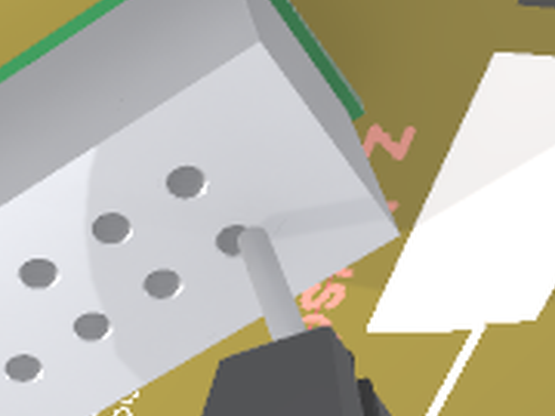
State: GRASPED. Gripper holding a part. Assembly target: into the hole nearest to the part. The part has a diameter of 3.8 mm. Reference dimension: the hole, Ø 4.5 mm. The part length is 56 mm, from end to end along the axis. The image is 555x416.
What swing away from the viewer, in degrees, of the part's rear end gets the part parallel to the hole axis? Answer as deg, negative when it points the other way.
1
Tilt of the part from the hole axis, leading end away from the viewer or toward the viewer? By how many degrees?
away, 1 degree
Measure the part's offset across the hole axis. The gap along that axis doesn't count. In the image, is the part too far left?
No
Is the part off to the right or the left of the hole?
It's off to the right.
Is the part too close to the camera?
Yes.
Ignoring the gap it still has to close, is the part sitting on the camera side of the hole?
Yes
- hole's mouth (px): (235, 241)
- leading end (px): (252, 237)
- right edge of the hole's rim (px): (253, 237)
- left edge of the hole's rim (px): (217, 246)
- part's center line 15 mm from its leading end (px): (281, 313)
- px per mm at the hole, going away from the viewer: 6.6
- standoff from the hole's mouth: 1.4 mm
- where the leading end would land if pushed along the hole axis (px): (250, 231)
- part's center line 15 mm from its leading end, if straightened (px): (272, 318)
